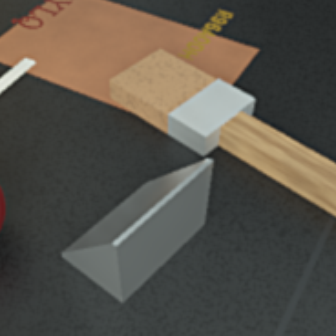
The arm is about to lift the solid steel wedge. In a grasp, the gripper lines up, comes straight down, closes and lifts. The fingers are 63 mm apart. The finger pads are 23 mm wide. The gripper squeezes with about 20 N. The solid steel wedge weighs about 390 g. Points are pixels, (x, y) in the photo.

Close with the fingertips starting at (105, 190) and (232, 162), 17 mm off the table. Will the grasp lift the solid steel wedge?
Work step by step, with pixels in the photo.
Way in: clear.
The fingers overlap it by 15 mm from their tips.
They meet a corner or a slope.
That's too steep for friction to hold.
Answer: No
